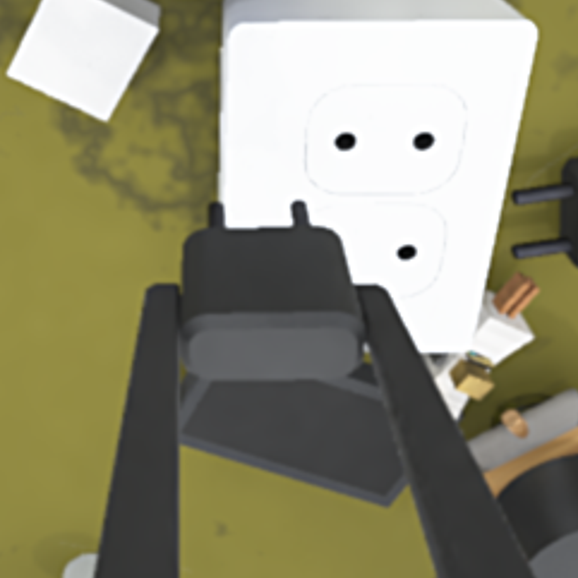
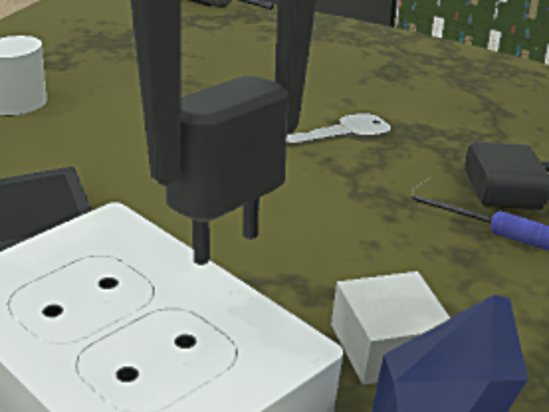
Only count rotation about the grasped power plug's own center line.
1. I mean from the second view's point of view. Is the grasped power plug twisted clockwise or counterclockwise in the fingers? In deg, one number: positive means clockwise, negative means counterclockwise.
-3
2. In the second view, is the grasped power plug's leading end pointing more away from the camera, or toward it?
Away
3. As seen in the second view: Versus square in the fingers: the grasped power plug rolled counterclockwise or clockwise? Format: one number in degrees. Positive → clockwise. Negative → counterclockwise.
-3
